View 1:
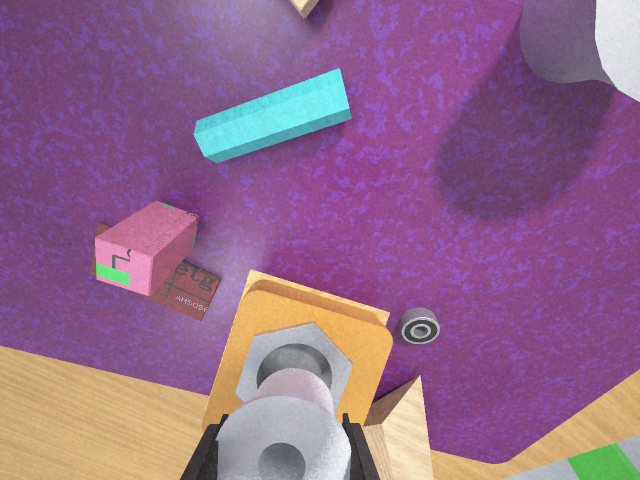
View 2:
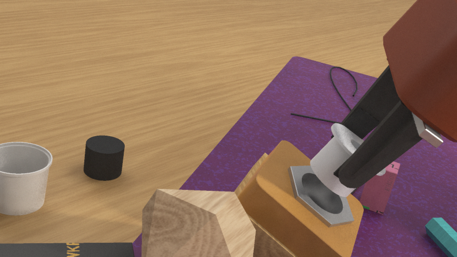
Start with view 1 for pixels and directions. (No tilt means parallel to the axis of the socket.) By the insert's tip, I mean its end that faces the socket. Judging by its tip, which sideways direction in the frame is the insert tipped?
Right
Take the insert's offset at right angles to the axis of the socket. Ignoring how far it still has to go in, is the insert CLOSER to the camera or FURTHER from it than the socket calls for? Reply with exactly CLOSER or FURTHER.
FURTHER
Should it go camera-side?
Yes.
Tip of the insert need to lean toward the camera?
Yes
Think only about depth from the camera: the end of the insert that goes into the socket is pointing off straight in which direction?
Away from the camera
